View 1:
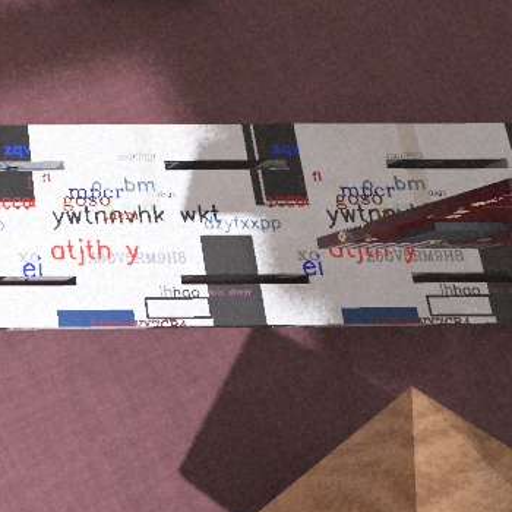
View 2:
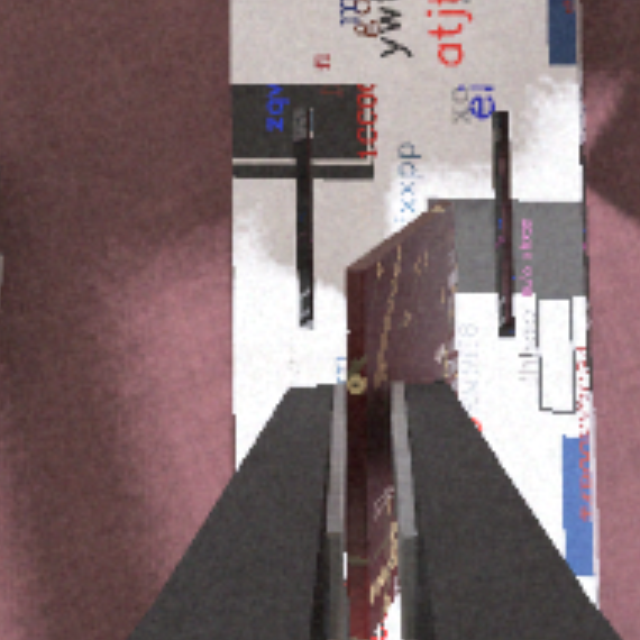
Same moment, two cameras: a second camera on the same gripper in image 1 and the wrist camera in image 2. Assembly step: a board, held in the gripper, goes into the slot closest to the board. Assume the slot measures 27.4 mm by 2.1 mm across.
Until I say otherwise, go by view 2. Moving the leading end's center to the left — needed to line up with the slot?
Yes

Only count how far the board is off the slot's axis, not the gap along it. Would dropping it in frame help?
No

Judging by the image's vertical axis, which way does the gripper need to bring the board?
Up

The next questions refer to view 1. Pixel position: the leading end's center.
(405, 243)

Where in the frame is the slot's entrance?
(245, 279)

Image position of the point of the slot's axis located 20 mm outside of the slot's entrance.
(313, 261)

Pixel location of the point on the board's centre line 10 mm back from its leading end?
(467, 227)

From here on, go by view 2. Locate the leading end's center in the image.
(449, 344)

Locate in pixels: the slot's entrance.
(503, 223)

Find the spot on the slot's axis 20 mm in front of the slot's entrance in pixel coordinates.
(473, 253)

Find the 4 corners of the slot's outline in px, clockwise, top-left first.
(491, 110), (508, 110), (514, 338), (498, 338)

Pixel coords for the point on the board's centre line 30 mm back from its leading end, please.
(372, 434)

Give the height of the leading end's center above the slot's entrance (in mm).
44 mm

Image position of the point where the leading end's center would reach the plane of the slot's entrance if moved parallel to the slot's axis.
(521, 259)

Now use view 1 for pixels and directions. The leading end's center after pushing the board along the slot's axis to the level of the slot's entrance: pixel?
(227, 289)
